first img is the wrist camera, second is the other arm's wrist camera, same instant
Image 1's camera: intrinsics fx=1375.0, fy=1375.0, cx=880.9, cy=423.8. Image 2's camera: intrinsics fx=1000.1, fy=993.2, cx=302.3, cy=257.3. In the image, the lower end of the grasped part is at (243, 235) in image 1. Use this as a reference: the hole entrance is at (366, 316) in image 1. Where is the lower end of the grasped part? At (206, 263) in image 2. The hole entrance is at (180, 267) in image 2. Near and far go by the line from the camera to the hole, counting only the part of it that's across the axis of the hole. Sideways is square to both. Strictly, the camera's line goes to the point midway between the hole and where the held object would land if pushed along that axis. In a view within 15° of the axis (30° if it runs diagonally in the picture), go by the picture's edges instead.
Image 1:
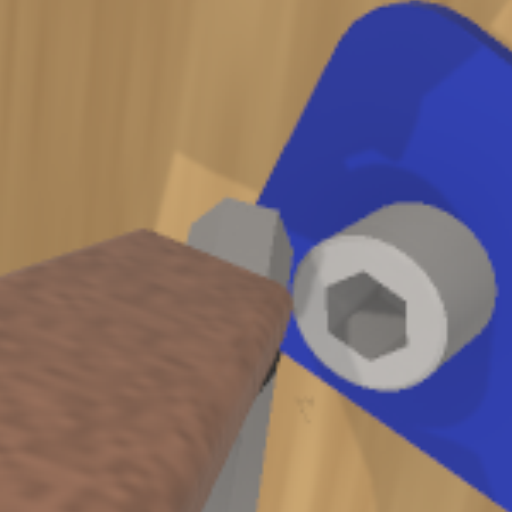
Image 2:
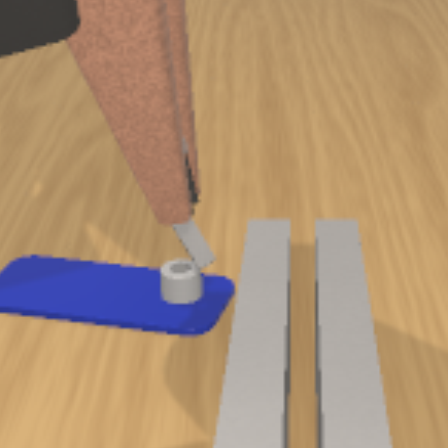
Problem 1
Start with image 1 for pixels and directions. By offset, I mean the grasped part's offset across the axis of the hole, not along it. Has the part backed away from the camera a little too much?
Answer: Yes
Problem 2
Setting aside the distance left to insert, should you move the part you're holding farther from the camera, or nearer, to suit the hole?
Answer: Nearer
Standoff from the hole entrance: 3.8 mm
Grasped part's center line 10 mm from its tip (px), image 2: (189, 235)
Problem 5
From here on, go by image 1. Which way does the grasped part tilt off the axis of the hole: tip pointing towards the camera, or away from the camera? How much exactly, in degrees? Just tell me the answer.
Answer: 14° away
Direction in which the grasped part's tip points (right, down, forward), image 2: [0.46, 0.82, 0.34]
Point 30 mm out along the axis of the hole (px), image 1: (95, 506)
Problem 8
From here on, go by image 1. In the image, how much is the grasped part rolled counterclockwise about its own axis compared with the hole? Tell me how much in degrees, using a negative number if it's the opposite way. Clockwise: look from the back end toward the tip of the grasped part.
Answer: 9
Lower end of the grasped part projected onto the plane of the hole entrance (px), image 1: (273, 219)
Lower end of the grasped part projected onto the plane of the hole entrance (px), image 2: (207, 274)
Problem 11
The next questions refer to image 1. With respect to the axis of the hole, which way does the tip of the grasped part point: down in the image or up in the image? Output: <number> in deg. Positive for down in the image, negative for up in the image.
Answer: -24
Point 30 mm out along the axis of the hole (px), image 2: (175, 176)
